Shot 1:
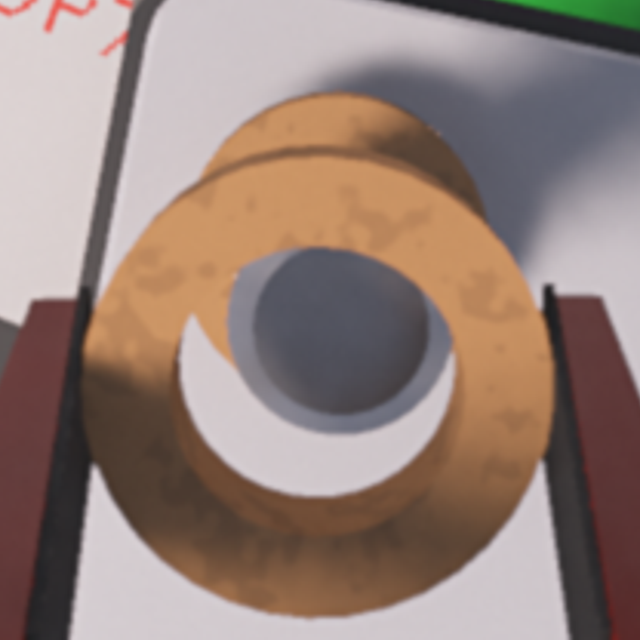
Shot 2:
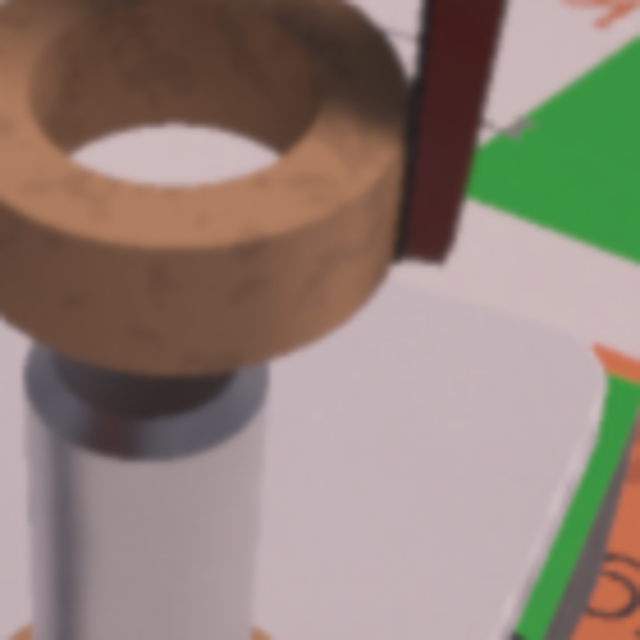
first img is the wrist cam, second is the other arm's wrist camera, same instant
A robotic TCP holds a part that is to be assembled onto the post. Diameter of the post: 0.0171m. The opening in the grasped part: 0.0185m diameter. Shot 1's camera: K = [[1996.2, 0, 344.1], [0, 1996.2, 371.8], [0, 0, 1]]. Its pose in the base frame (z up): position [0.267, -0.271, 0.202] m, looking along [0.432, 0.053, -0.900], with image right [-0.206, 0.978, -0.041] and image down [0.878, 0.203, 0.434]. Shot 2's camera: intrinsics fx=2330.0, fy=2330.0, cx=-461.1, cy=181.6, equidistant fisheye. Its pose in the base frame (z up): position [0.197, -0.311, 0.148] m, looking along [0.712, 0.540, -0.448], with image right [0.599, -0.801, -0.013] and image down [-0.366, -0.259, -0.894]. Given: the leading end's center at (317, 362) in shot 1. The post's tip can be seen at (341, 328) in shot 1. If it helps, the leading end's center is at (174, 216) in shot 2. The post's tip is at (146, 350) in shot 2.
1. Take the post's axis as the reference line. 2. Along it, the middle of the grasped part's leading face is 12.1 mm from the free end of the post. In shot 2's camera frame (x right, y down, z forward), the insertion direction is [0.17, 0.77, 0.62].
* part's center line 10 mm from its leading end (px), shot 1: (317, 392)
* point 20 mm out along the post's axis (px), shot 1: (345, 380)
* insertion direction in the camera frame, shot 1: [-0.01, -0.19, 0.98]
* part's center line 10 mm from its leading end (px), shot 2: (174, 93)
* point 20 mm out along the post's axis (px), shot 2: (146, 119)
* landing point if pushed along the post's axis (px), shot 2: (173, 351)
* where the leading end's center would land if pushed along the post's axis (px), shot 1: (317, 332)
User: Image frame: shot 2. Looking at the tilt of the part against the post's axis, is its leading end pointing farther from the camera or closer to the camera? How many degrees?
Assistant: 0°
